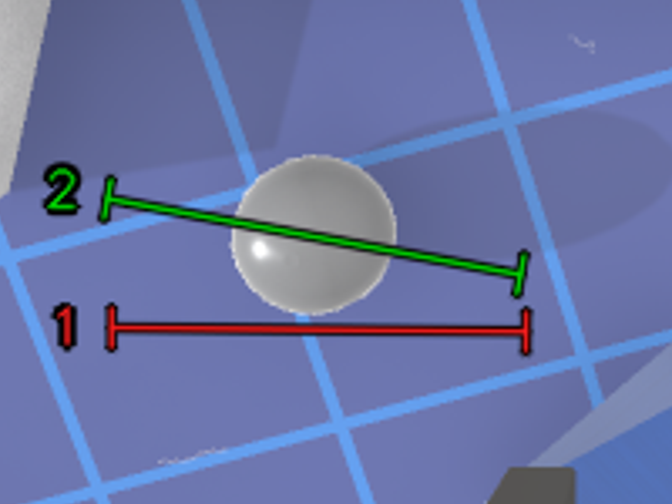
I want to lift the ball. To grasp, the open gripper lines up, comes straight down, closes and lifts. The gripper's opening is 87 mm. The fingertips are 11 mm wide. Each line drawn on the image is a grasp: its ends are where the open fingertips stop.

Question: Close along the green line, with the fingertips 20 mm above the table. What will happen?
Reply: It's held firmly, and lifts cleanly.
